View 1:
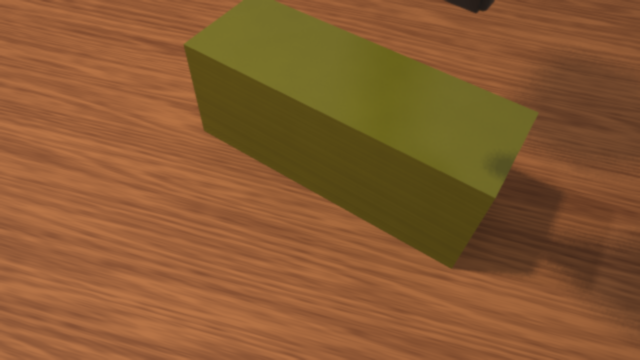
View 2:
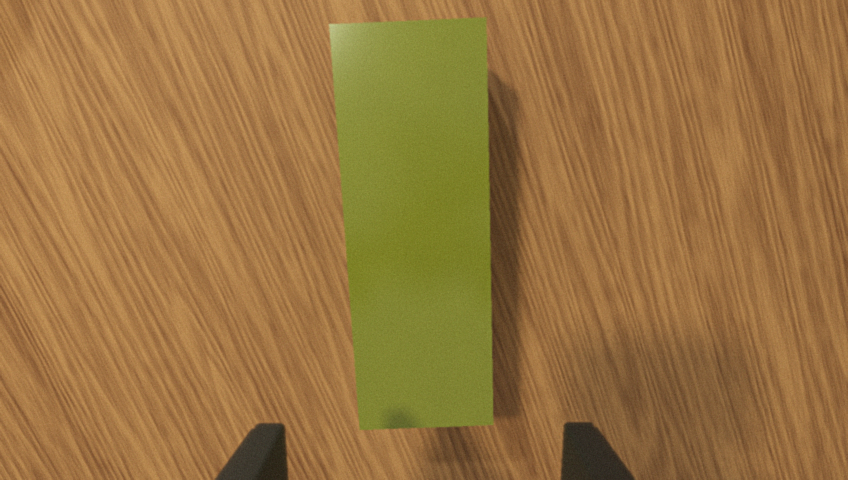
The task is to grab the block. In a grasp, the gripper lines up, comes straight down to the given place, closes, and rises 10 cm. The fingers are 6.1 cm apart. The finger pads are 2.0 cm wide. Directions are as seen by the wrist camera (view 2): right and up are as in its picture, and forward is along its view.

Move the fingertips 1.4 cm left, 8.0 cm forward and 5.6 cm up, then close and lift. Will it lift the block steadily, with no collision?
No

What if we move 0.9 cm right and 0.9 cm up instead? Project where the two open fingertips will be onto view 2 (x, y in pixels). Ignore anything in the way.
(329, 429) and (601, 428)

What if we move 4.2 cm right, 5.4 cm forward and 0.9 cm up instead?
(459, 365) and (641, 365)
